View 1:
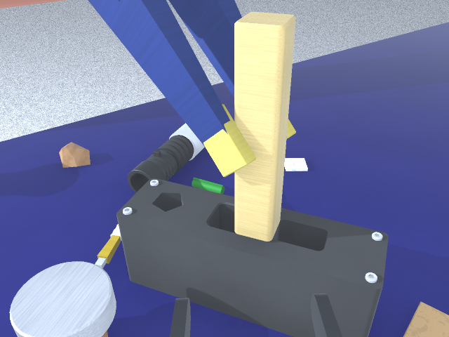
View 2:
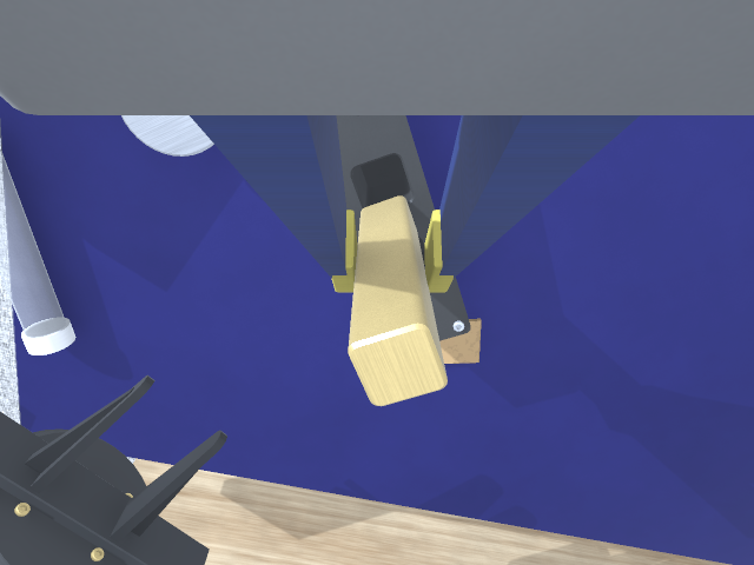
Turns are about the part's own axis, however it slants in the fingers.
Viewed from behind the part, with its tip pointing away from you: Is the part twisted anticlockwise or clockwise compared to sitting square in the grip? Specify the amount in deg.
Anticlockwise, 20 degrees

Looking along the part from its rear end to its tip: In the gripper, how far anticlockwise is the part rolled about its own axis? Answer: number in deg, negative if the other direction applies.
20

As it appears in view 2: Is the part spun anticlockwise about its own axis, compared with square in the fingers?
Yes
